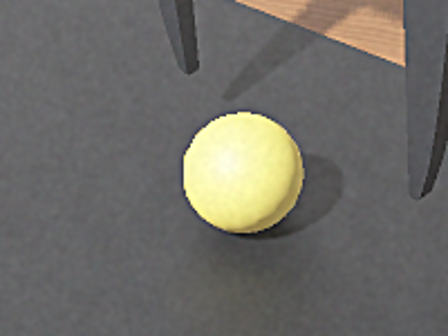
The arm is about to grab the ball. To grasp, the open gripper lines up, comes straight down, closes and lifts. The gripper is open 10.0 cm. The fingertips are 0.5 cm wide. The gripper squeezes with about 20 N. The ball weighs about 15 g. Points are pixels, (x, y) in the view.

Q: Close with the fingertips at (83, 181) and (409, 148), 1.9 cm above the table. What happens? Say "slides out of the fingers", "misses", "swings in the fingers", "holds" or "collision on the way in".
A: holds
